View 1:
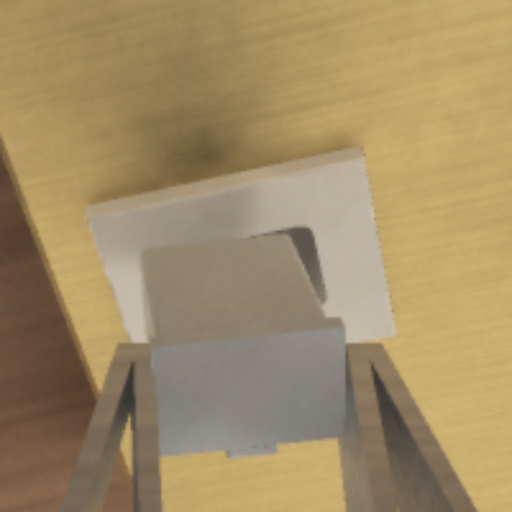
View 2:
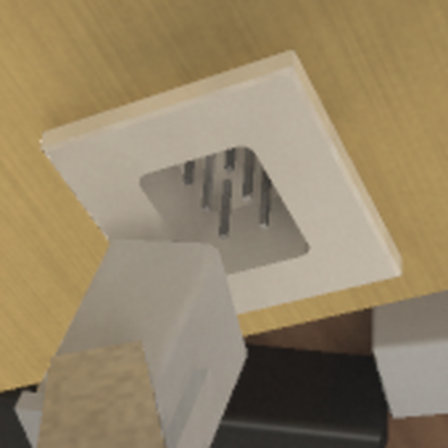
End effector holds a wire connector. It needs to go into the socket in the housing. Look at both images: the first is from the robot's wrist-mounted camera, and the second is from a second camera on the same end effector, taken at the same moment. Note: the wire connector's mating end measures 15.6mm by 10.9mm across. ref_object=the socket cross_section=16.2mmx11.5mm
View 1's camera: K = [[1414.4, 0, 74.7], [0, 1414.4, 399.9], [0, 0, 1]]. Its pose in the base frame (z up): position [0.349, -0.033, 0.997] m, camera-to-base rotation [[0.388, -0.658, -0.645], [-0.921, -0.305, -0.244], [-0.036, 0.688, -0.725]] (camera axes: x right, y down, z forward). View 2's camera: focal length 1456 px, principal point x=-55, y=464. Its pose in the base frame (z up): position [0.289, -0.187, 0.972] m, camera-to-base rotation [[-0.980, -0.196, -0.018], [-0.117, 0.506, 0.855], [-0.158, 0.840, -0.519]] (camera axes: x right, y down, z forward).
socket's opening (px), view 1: x=246, y=280
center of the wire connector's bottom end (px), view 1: x=217, y=288
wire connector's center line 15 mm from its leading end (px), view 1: x=238, y=355
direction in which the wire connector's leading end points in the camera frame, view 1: [-0.05, -0.49, 0.87]
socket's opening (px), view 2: x=225, y=216
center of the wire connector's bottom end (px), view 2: x=180, y=298
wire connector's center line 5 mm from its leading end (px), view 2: x=163, y=336
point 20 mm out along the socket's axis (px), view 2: x=212, y=386
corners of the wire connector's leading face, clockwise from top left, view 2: x=108, y=236, x=218, y=241, x=249, y=358, x=147, y=348
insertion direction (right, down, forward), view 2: [0.16, -0.84, 0.52]
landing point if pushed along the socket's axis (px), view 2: x=185, y=244
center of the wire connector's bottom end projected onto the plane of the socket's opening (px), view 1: x=214, y=247

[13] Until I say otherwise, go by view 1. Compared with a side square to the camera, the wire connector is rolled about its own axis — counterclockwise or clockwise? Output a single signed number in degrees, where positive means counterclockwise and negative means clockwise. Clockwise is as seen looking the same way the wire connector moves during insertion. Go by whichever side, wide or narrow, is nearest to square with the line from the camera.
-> -13

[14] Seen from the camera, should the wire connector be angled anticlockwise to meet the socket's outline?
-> Yes

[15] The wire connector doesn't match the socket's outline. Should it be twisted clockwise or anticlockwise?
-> anticlockwise

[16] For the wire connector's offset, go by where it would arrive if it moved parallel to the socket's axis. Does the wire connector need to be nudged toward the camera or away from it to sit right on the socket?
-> Away from it

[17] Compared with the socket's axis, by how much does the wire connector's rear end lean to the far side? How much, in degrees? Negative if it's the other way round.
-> -13

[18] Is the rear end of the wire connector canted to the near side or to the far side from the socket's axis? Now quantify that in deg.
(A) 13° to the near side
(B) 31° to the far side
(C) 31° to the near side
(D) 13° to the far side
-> A

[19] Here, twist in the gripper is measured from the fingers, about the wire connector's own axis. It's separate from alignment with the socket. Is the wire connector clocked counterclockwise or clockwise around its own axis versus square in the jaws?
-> counterclockwise

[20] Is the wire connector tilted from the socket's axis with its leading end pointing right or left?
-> left

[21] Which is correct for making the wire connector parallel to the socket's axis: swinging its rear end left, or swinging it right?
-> left
